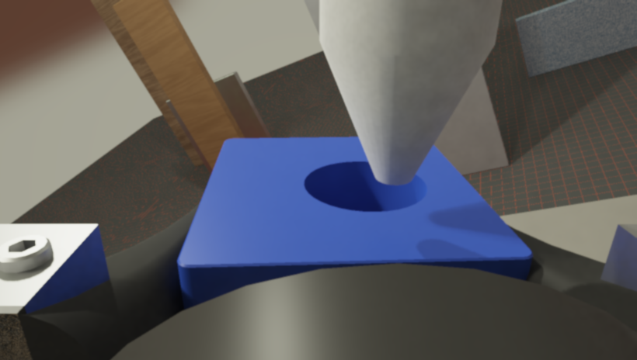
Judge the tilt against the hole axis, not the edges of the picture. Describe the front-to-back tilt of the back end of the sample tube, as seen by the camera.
Leaning toward the camera
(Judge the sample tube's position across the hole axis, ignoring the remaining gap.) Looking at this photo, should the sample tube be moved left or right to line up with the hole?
It should be moved left.
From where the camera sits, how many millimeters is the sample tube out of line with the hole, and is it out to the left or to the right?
5 mm, to the right
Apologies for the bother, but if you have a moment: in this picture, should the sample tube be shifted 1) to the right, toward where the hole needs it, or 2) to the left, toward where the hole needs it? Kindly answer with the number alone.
2
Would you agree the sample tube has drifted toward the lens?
Yes
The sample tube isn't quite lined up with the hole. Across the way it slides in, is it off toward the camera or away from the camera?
toward
